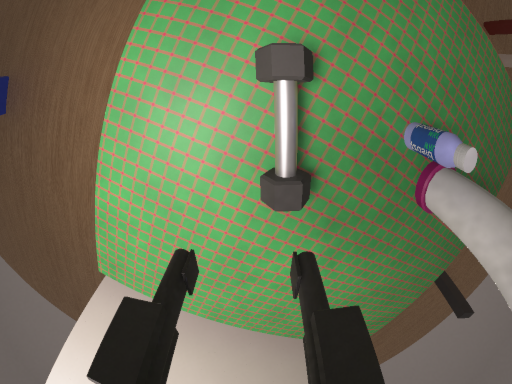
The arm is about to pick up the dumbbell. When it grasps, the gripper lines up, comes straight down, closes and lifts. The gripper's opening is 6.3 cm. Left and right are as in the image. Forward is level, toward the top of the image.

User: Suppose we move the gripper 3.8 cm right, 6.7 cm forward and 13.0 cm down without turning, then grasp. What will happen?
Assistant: It's held firmly, and lifts cleanly.

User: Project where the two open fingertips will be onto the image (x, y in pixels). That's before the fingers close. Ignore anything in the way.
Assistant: (256, 127) and (313, 129)

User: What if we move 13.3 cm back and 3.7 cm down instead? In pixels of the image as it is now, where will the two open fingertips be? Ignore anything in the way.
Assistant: (223, 315) and (275, 316)

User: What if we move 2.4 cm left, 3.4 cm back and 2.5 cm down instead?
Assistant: (184, 266) and (255, 270)
